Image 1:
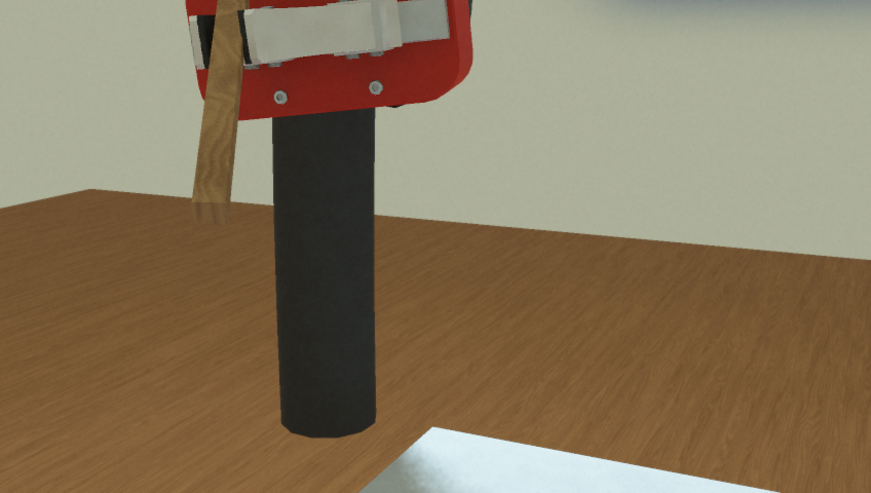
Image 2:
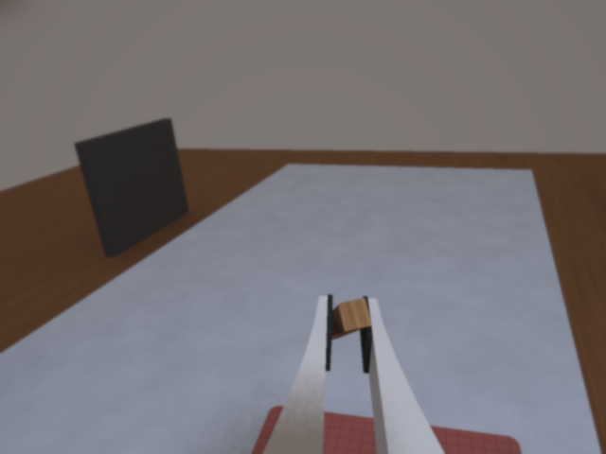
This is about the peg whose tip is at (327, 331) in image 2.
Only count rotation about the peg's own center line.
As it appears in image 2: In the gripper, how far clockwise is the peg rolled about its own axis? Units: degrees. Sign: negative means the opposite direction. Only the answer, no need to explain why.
-15
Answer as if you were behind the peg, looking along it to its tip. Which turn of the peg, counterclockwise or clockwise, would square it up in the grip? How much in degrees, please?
clockwise, 15°
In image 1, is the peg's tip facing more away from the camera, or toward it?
toward
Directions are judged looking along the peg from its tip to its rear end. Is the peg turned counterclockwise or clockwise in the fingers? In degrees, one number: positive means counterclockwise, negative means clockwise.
-15
